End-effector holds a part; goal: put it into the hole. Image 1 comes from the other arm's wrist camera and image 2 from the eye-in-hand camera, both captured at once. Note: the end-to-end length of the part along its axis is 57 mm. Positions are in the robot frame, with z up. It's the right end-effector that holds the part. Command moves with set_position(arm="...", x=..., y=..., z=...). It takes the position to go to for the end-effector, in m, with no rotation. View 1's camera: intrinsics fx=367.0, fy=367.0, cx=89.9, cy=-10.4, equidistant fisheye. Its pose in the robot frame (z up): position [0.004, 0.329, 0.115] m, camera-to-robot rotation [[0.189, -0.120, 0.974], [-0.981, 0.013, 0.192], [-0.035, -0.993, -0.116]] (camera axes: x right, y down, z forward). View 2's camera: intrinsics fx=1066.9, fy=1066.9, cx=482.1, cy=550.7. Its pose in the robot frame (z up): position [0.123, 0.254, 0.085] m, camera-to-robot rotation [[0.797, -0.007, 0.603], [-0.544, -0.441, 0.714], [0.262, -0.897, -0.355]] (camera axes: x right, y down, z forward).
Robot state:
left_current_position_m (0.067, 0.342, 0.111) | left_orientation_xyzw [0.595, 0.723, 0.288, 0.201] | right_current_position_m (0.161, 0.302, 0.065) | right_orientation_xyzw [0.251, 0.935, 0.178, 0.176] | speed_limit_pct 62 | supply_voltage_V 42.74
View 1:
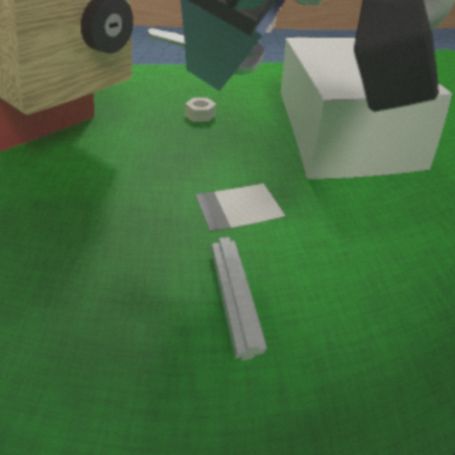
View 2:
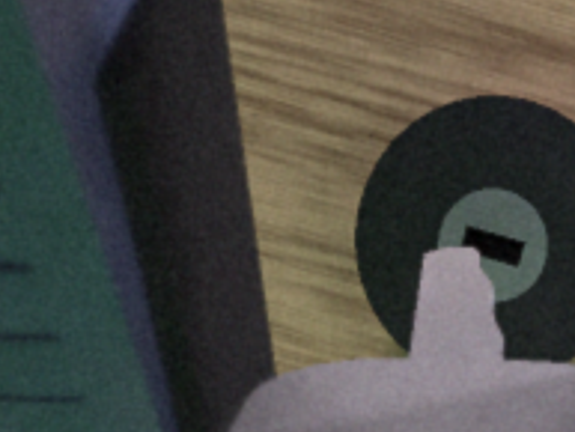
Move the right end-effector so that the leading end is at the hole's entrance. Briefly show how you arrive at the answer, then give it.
Now at (0.161, 0.302, 0.065)
Move by (0.018, 0.020, -0.001)
x: 0.161 + 0.018 = 0.179
y: 0.302 + 0.020 = 0.322
z: 0.065 - 0.001 = 0.064
So: set_position(arm="right", x=0.179, y=0.322, z=0.064)
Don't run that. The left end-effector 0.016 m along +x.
set_position(arm="left", x=0.083, y=0.342, z=0.111)
